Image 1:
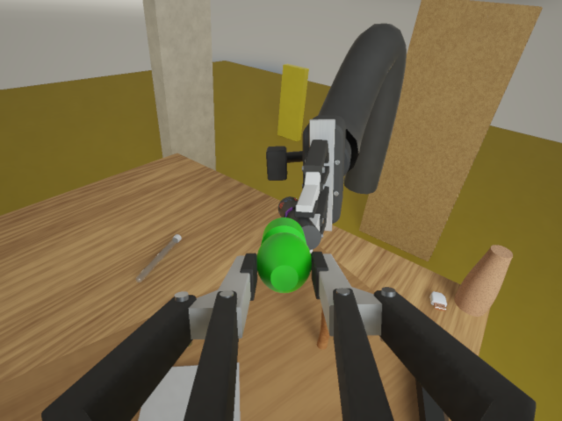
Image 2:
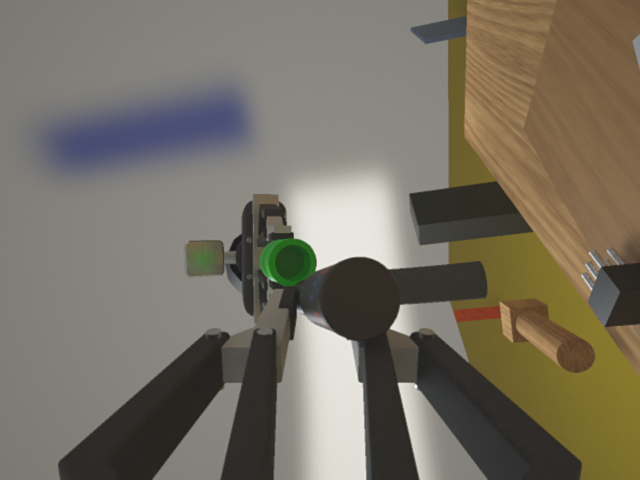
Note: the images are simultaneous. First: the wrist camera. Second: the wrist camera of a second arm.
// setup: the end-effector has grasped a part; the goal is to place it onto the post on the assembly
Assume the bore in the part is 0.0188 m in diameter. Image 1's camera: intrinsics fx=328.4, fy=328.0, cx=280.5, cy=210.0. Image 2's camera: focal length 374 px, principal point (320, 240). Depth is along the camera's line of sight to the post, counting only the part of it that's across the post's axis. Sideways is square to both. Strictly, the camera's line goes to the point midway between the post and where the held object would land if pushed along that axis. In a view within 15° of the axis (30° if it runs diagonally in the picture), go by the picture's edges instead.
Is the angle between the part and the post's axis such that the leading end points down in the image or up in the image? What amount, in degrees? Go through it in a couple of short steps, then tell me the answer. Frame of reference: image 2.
Leading end at (293, 262)
50 mm back along its center line: (280, 260)
If it were straight, that would be at (284, 269)
The difference has a component of 8.7 px up in the image
At about 1.54 px/mm, that's 8.7 / 1.54 = 5.6 mm
Its back end leans asin(5.6 / 50) = 6° that way, so its leading end points down in the image
Answer: down, 6°
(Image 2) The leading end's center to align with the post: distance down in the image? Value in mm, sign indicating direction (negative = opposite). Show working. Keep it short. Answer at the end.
Leading end at (293, 262), post at (307, 297)
Gap along the axis ≈ 11.4 mm
Pushed straight on, it lands at (295, 260)
Its miss has a component of 36.4 px up in the image
Scale that way ≈ 2.06 px/mm
Offset = 36.4 / 2.06 = 17.7 mm
Answer: 17.7
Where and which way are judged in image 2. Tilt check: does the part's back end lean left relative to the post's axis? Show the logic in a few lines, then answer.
Leading end at (293, 262)
50 mm back along its center line: (280, 260)
If it were straight, that would be at (284, 269)
The difference has a component of 4.0 px left
At about 1.54 px/mm, that's 4.0 / 1.54 = 2.6 mm
Its back end leans asin(2.6 / 50) = 3° that way, so its leading end points right
Answer: yes
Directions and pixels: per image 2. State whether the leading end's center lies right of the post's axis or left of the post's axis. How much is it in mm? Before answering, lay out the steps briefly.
Leading end at (293, 262), post at (307, 297)
Gap along the axis ≈ 11.4 mm
Pushed straight on, it lands at (295, 260)
Its miss has a component of 12.2 px left
Scale that way ≈ 2.04 px/mm
Offset = 12.2 / 2.04 = 6.0 mm
Answer: left, 6.0 mm
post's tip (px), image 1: (308, 238)
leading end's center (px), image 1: (283, 237)
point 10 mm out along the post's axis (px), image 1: (311, 243)
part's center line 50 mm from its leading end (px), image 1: (284, 266)
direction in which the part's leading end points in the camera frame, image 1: [0.00, -0.19, 0.98]
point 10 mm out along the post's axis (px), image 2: (304, 297)
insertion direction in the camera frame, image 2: [0.19, -0.15, -0.97]
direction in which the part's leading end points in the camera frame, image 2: [0.23, -0.03, -0.97]
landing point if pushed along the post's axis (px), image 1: (281, 232)
